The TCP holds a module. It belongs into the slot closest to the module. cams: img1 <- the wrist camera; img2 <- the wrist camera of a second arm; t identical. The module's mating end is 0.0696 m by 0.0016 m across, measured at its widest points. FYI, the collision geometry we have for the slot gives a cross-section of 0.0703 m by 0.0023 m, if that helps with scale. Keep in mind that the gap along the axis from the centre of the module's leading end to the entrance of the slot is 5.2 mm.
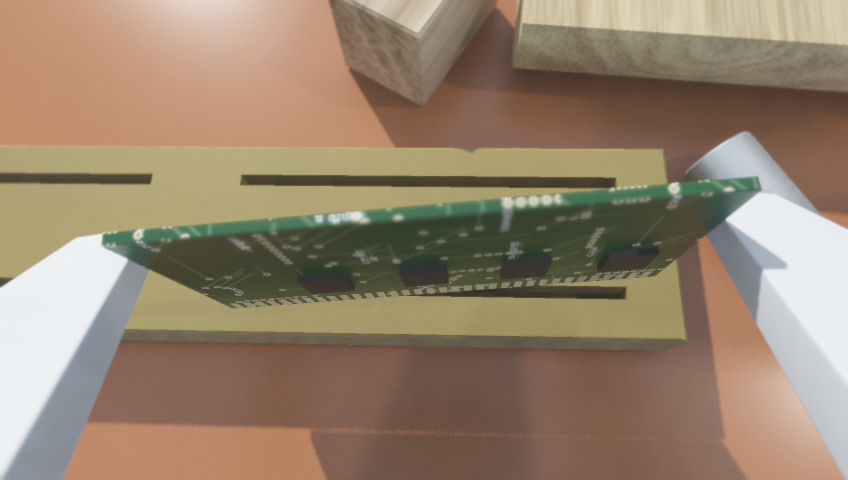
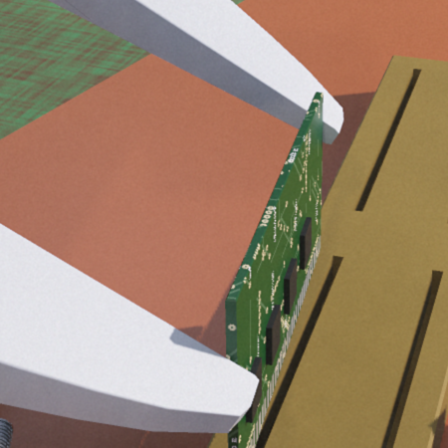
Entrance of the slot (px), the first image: (423, 289)
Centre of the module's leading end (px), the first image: (438, 288)
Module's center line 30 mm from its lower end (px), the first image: (422, 228)
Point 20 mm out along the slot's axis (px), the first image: (419, 257)
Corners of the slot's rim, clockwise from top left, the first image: (230, 280), (622, 286), (623, 299), (229, 293)
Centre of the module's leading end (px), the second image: (281, 354)
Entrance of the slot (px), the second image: (290, 368)
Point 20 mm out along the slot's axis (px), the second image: (289, 277)
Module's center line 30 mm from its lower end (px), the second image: (281, 206)
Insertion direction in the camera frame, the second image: [-0.03, 0.89, 0.45]
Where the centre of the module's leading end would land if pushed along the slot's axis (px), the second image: (281, 377)
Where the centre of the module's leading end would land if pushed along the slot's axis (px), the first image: (438, 295)
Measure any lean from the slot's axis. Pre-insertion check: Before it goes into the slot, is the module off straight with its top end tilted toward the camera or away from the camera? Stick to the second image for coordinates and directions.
Its top end is tilted 3° away from the camera.
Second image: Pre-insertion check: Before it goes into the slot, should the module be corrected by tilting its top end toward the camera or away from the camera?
Its top end should be tilted 3° toward the camera.
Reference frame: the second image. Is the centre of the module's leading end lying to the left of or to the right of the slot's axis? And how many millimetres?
Left, 1.7 mm
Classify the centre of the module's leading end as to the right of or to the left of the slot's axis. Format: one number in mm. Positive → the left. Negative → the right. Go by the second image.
1.7
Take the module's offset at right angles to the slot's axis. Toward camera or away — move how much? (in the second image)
2.3 mm away from the camera.
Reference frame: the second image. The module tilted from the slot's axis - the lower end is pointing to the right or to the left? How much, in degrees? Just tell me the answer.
Left, 1 deg
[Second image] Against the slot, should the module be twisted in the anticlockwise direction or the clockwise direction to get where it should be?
clockwise
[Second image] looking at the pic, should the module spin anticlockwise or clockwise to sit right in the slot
clockwise
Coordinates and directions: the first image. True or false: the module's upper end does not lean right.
true
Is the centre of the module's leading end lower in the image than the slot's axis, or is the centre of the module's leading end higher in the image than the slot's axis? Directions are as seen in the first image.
Lower
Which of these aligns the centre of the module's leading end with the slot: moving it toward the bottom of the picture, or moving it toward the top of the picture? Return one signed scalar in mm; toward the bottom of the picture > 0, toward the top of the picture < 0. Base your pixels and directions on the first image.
-1.0
